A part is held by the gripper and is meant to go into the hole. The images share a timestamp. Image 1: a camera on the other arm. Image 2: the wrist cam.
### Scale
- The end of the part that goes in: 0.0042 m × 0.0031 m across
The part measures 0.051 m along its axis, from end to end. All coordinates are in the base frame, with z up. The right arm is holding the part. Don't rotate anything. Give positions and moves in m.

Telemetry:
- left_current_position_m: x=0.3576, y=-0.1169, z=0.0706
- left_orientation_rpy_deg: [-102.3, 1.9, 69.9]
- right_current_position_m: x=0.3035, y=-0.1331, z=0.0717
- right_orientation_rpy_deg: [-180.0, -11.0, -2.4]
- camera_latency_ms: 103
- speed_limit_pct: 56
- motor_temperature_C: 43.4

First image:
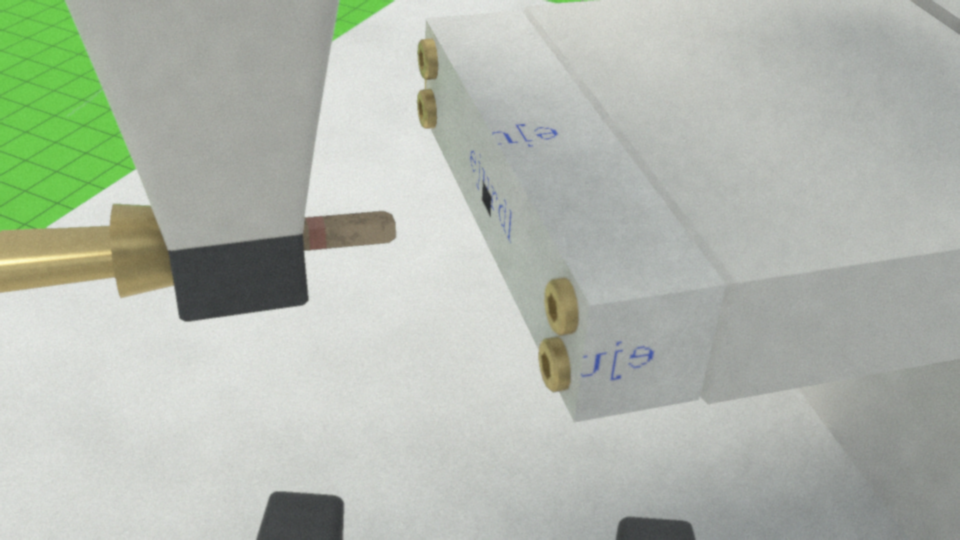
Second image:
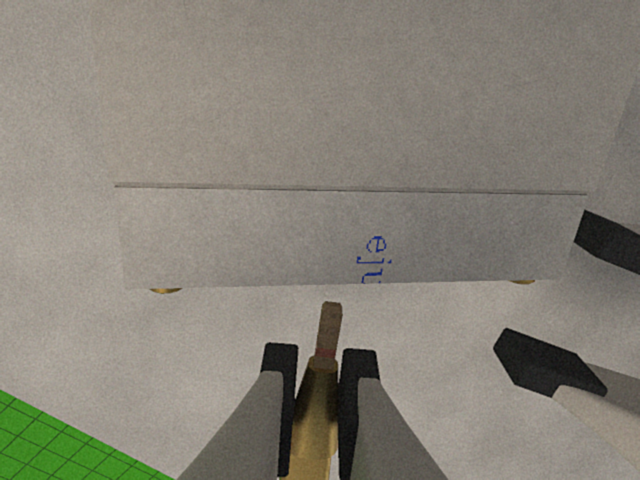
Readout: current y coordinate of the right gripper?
-0.1331

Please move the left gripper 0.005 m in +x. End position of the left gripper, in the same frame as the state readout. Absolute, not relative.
x=0.3626, y=-0.1169, z=0.0706

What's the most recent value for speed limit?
56%
